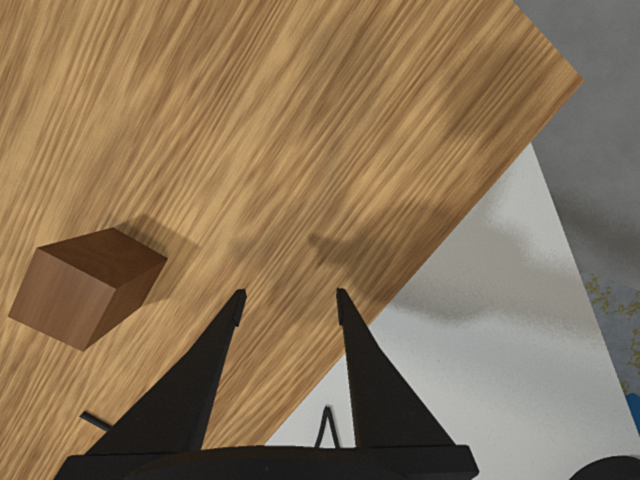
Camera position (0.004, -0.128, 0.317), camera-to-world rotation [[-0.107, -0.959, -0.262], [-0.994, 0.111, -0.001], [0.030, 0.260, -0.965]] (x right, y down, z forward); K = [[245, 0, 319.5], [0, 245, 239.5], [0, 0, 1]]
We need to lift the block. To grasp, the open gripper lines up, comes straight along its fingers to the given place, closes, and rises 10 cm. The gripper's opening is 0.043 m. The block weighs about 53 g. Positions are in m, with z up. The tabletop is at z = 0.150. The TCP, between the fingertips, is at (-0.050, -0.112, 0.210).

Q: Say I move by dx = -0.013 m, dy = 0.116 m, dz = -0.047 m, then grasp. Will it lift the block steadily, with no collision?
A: No.

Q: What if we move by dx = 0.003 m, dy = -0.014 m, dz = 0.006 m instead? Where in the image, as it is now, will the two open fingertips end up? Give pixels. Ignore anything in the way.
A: (272, 290) and (367, 289)

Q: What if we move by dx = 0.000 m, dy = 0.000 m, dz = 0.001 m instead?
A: (245, 293) and (336, 292)

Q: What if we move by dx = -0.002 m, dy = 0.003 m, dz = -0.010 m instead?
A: (246, 286) and (329, 286)

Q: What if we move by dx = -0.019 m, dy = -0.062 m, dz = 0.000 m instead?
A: (376, 313) and (461, 312)

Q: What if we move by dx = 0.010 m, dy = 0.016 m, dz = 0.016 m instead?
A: (192, 293) and (299, 292)

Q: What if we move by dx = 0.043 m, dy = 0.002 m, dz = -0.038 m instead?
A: (246, 196) and (320, 196)

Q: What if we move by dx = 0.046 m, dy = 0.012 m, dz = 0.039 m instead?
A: (134, 212) and (291, 212)
